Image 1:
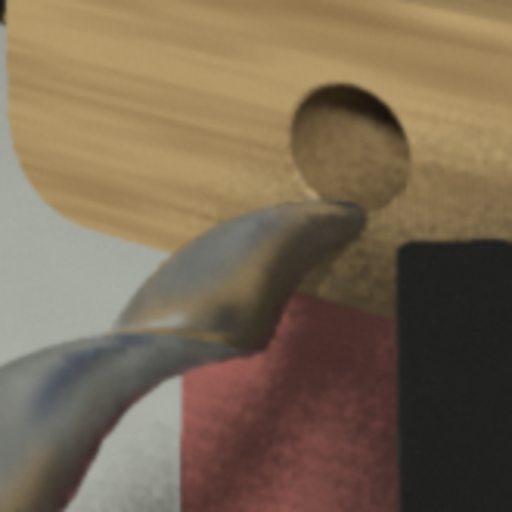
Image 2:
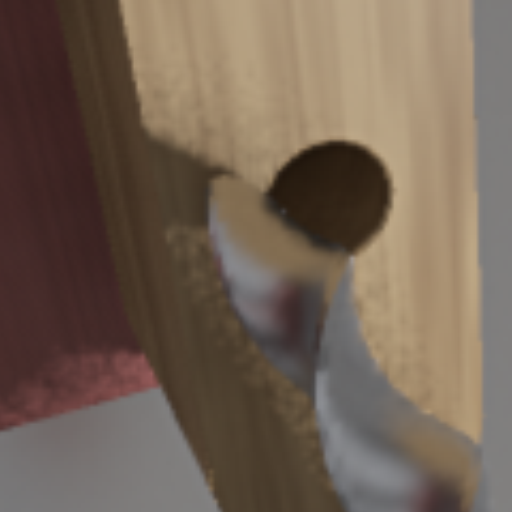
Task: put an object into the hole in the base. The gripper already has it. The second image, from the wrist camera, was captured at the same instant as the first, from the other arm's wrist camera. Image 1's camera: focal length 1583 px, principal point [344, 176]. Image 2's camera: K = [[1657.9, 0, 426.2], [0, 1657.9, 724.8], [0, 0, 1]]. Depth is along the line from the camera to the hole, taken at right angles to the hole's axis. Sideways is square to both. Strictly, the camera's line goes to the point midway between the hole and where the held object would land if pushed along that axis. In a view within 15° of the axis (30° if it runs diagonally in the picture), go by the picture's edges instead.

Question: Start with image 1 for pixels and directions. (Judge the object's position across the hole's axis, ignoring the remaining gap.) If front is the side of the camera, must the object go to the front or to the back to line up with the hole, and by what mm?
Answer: To the front, 7 mm.
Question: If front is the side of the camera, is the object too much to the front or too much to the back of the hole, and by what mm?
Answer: Too much to the back, 7 mm.
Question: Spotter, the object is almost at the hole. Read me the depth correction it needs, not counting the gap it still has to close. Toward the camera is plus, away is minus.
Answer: +7 mm
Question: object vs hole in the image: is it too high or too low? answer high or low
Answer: low
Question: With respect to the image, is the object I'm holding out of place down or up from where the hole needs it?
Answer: down
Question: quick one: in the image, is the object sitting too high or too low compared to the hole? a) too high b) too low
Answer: b
